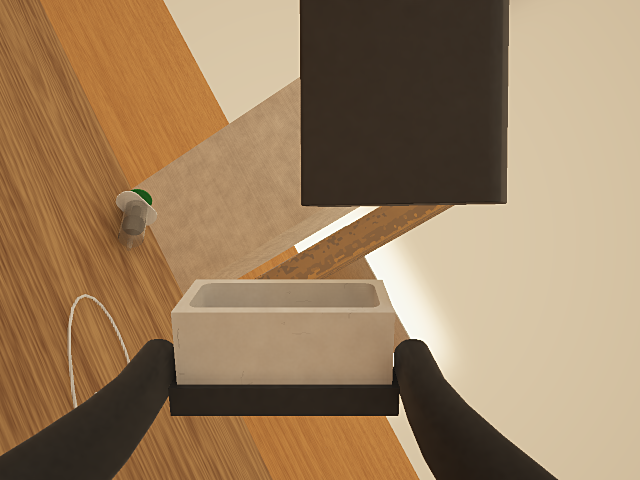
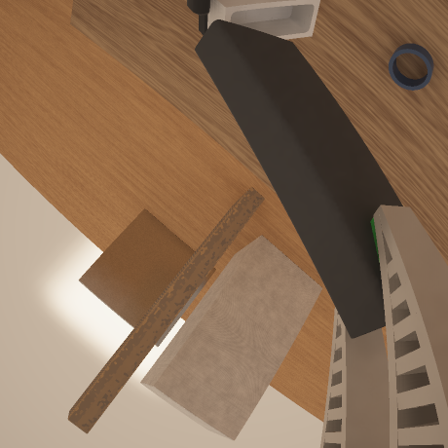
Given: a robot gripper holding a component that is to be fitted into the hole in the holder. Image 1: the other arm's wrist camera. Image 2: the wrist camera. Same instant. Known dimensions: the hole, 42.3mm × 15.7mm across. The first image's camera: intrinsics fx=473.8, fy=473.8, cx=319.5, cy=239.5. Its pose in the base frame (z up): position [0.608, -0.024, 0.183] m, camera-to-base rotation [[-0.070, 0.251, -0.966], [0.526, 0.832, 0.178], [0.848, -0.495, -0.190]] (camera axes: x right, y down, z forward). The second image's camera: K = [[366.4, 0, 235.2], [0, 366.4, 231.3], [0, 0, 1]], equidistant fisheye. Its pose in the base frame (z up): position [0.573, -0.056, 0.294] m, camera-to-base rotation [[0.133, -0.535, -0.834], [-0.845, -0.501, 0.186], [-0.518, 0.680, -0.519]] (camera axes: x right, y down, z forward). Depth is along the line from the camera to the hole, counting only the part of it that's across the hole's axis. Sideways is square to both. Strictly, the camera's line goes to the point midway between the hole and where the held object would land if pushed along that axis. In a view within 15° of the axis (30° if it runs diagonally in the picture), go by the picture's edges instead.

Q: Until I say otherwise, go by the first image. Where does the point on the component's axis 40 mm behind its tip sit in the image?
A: [400, 12]

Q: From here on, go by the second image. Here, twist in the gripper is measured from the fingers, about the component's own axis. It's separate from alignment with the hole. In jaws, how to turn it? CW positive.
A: -27°

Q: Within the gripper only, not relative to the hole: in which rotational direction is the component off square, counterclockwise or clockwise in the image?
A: Clockwise

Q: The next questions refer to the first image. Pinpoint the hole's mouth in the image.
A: [286, 294]

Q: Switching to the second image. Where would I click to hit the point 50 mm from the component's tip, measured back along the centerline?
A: [319, 153]

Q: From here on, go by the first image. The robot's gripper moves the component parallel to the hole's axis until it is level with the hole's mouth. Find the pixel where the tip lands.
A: [395, 301]

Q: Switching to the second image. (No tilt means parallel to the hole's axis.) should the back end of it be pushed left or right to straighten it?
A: right

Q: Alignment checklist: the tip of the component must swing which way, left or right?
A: left

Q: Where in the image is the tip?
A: [247, 45]

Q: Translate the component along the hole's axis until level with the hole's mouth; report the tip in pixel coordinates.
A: [222, 21]

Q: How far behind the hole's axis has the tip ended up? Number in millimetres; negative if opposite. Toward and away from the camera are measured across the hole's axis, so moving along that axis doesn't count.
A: -20.8

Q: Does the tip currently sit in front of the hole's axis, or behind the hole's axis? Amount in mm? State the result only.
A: In front, 20.8 mm

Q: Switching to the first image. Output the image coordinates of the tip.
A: [399, 205]

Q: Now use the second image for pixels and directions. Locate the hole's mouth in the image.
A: [273, 22]

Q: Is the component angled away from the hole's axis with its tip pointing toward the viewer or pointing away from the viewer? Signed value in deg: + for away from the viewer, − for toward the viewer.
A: -9

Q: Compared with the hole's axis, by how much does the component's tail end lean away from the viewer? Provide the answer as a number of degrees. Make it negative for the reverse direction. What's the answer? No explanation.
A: 9

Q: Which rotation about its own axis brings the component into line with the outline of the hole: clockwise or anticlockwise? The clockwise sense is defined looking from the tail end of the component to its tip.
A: Anticlockwise

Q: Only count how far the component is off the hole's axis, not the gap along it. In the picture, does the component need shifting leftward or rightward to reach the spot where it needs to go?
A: It needs shifting rightward.

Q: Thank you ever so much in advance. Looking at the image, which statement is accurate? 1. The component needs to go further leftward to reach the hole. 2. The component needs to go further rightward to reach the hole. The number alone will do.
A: 2

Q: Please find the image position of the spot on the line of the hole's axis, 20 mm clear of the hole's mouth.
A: [298, 43]

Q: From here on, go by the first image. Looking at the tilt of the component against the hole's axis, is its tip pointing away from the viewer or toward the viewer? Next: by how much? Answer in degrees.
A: Toward, 12°

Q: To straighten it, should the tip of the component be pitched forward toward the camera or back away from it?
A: The tip should be pitched back away from the camera.
